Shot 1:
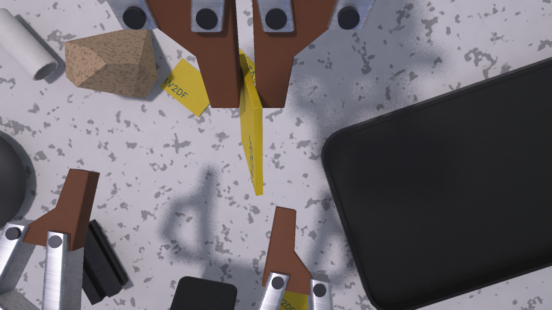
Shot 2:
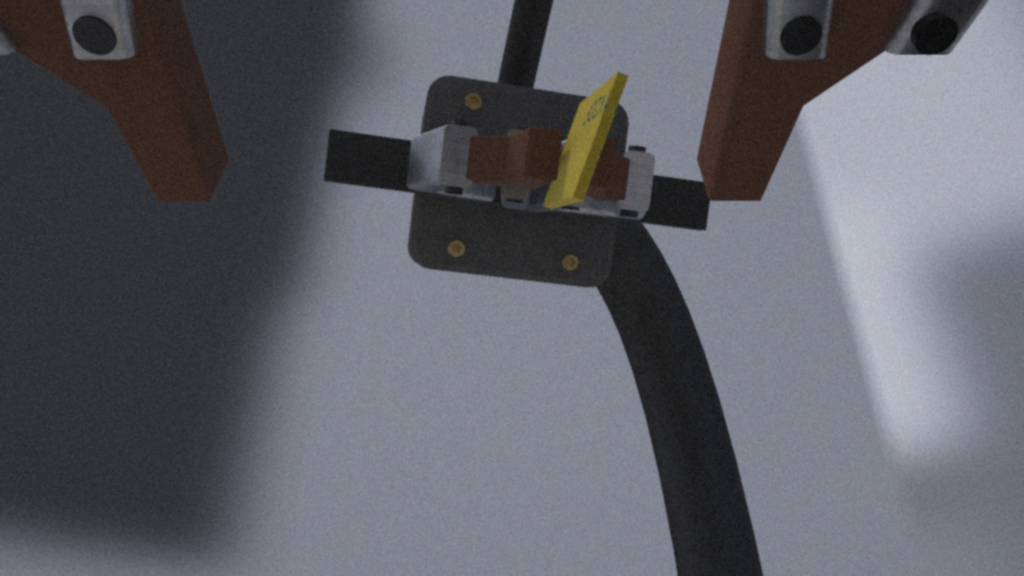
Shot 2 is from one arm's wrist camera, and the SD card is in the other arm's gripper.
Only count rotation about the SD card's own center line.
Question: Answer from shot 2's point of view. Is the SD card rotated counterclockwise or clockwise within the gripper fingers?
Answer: Clockwise
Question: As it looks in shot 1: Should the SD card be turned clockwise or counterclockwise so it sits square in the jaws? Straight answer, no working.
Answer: Clockwise
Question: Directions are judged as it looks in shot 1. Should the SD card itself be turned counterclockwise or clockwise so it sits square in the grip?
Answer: Clockwise
